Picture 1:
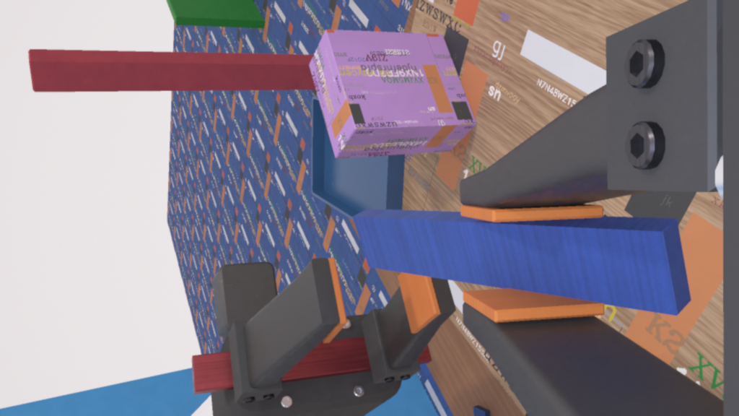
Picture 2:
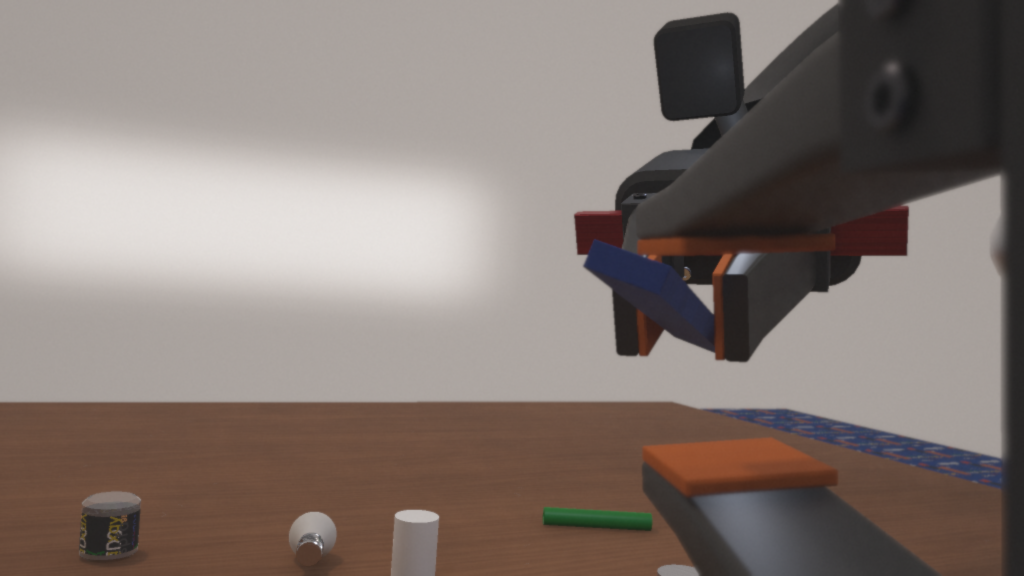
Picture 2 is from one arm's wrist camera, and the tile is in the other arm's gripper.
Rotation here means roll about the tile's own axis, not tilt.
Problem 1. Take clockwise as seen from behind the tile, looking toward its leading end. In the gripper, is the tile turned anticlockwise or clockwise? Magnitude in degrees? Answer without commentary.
Anticlockwise, 19 degrees
